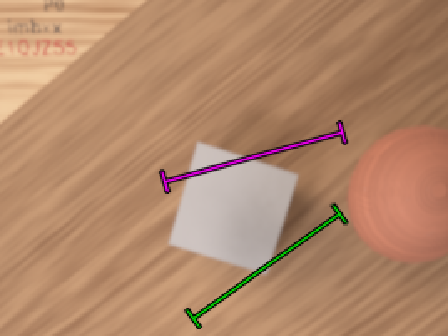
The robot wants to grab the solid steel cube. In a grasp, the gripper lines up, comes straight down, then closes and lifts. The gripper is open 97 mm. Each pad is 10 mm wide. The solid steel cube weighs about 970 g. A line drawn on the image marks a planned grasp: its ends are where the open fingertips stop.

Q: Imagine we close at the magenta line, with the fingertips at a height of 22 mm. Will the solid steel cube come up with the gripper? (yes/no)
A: no
